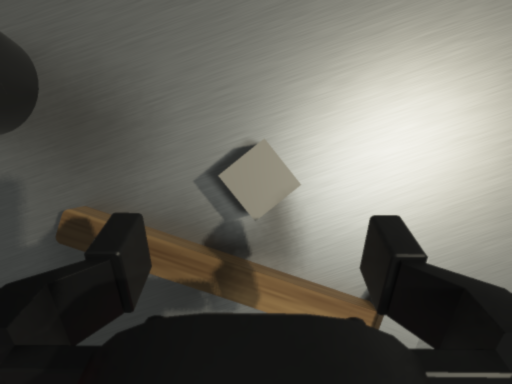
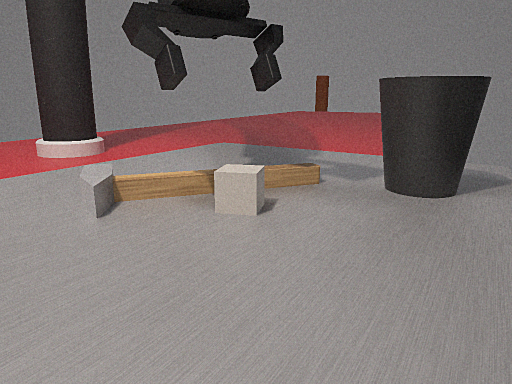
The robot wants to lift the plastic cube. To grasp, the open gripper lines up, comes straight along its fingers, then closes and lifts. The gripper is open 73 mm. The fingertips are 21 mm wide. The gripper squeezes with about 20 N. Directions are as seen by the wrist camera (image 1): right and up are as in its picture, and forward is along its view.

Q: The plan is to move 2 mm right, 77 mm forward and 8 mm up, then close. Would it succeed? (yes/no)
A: no

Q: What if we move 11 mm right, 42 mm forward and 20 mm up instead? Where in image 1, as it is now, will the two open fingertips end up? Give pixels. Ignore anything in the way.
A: [201, 185] and [359, 186]

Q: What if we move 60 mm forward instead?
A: [185, 224] and [326, 225]

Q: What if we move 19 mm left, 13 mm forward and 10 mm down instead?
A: [109, 262] and [302, 264]

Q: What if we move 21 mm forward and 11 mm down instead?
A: [165, 261] and [346, 263]
